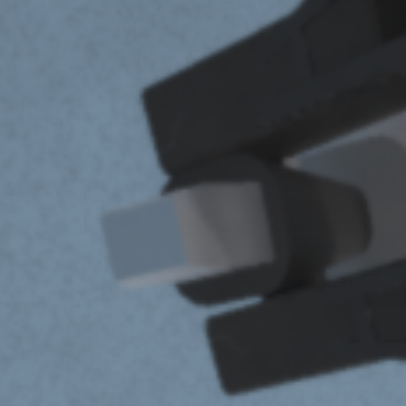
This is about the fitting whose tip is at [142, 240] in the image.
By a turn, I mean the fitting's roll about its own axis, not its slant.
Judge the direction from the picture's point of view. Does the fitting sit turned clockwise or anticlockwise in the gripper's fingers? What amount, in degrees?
4 deg clockwise
